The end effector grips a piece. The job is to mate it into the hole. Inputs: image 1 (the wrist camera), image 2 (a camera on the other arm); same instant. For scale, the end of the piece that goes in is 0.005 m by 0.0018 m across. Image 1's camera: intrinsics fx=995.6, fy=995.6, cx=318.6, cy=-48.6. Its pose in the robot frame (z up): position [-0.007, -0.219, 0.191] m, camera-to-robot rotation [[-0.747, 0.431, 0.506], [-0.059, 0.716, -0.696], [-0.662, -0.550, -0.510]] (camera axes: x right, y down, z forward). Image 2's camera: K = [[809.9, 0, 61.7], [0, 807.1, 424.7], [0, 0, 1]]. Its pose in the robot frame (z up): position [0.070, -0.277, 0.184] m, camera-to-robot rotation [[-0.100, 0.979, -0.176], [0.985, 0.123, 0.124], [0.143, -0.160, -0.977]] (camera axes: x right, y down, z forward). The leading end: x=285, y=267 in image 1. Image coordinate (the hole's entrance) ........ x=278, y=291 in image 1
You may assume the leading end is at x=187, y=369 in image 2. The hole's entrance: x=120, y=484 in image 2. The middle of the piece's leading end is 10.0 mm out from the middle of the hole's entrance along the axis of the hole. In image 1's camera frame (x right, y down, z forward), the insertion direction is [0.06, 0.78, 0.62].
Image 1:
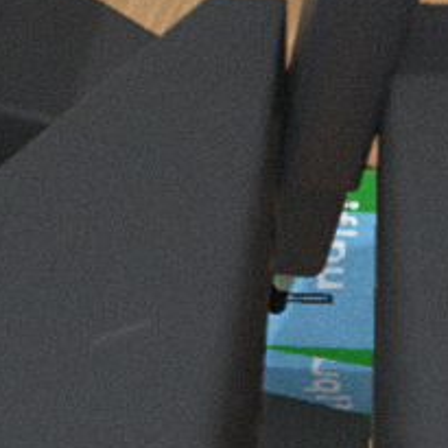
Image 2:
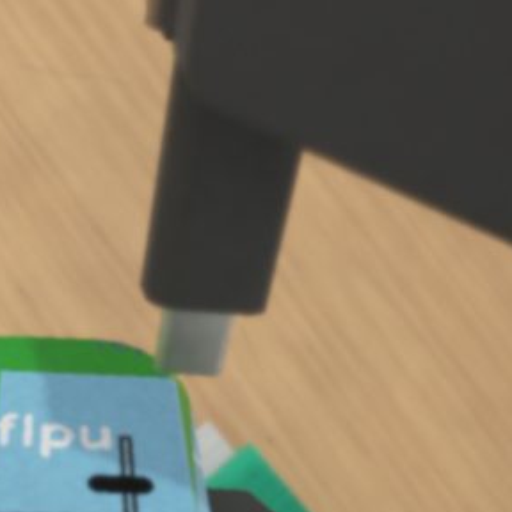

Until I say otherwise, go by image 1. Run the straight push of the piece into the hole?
No. Tilt the piece's back end 12° to the left and 6° further from the camera, pivoting on its leading end. Move the piece 1.0 mm to the left and 4.2 mm further from the camera. Then push it straight in.

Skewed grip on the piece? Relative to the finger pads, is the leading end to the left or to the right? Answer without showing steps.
left

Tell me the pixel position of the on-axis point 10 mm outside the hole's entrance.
x=269, y=232

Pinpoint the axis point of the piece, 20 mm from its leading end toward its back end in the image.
x=319, y=136

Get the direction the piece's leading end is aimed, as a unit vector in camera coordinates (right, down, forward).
[-0.16, 0.73, 0.66]

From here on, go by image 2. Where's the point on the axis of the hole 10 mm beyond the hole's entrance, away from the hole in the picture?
x=135, y=385

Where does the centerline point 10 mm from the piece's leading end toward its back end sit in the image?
x=214, y=231

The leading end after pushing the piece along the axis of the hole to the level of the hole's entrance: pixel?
x=167, y=468

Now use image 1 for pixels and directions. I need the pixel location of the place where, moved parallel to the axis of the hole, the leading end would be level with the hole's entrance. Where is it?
x=293, y=326
